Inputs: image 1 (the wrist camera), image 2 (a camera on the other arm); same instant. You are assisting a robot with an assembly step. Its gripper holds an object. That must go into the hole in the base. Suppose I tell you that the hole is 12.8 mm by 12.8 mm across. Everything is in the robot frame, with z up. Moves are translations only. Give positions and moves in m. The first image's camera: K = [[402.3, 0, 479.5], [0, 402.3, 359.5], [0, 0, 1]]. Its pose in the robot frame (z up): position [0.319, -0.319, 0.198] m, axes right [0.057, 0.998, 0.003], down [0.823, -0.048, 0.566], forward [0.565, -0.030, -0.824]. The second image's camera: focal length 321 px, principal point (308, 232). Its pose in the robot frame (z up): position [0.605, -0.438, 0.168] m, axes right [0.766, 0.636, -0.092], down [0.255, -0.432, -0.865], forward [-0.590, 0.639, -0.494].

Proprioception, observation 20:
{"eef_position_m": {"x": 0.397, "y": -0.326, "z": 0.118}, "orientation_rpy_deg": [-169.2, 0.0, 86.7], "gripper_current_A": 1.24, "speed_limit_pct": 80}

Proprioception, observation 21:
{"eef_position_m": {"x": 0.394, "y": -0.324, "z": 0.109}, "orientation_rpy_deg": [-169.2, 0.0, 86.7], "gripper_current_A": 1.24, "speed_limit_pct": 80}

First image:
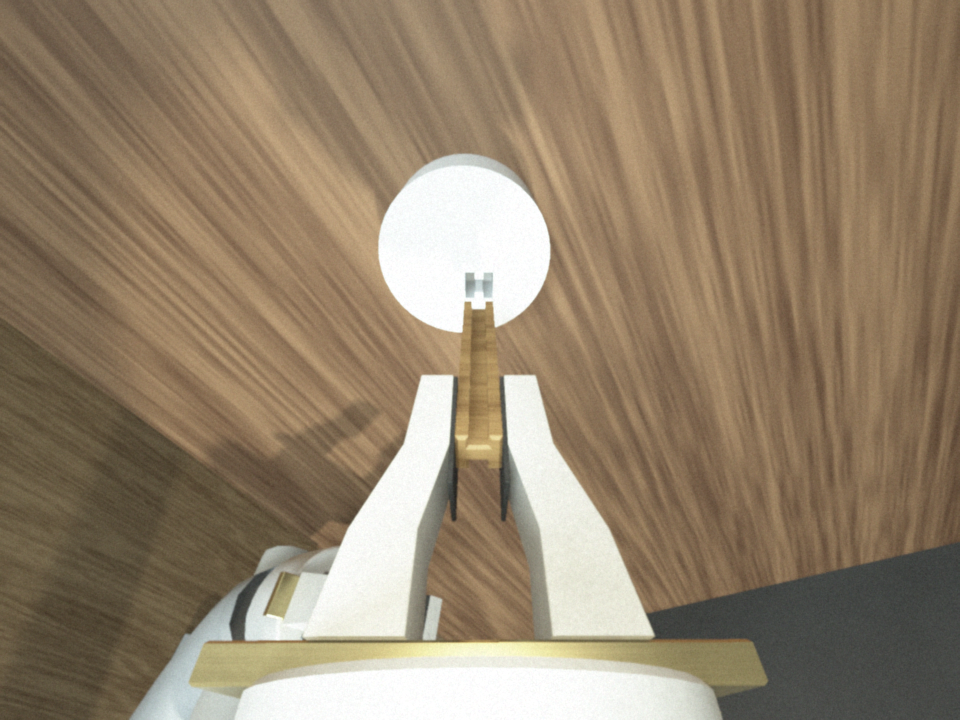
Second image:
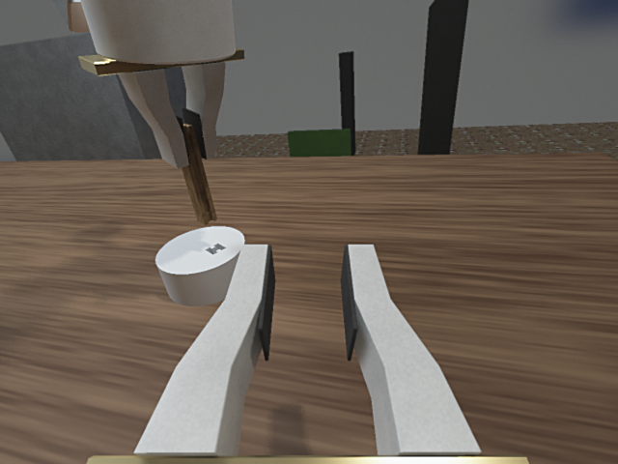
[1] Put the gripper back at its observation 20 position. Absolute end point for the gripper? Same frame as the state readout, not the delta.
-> {"x": 0.397, "y": -0.326, "z": 0.118}
